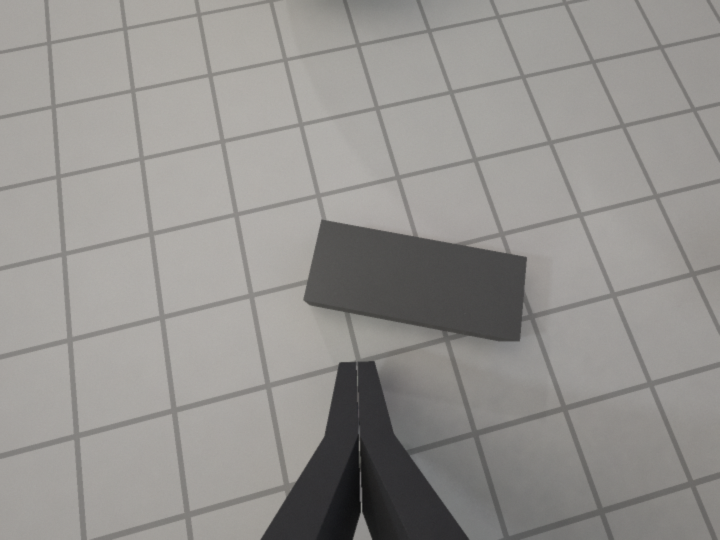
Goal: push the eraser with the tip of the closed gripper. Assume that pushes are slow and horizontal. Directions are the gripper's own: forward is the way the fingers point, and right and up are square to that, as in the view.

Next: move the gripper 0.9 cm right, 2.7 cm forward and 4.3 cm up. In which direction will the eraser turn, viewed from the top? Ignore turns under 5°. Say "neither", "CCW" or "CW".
CW
